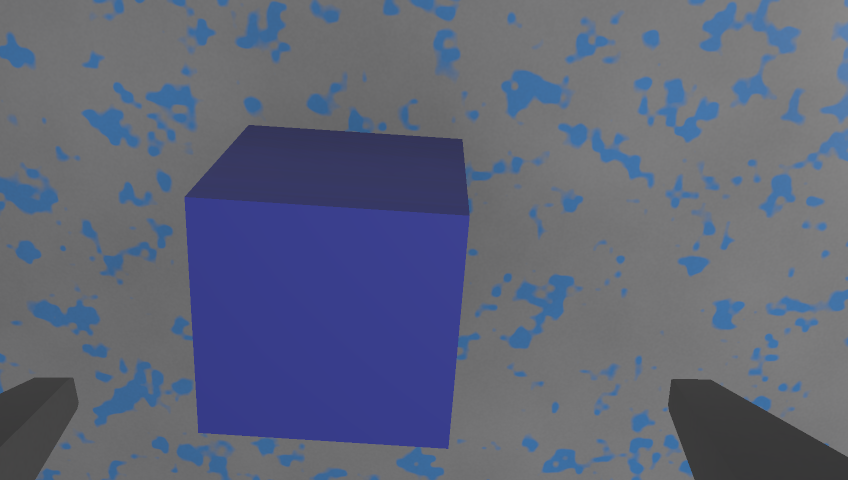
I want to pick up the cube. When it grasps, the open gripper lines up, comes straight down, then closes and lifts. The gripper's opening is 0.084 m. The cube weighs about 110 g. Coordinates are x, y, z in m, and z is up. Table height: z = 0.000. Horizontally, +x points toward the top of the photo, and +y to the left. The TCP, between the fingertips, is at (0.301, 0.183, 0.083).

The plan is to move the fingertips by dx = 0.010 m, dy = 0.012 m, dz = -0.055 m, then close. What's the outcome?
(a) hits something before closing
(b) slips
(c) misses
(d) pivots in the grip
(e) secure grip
e
